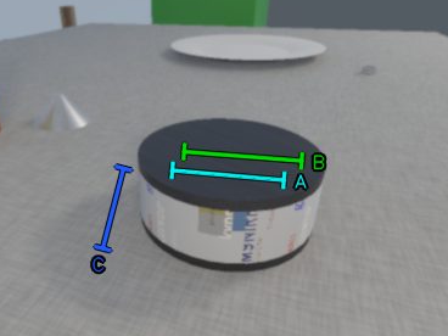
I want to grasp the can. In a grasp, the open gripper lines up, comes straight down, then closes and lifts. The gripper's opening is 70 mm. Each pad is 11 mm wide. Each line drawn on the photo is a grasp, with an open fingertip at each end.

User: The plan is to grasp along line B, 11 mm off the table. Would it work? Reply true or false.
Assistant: false
